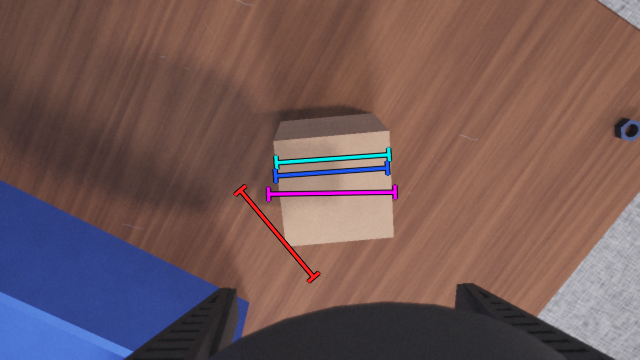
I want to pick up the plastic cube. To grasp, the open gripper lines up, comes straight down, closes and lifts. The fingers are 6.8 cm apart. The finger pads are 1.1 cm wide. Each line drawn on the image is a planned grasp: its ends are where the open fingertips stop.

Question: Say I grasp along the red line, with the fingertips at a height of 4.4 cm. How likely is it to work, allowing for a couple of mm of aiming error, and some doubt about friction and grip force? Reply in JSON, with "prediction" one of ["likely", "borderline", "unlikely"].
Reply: {"prediction": "unlikely"}

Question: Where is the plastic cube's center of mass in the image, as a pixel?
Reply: (333, 174)
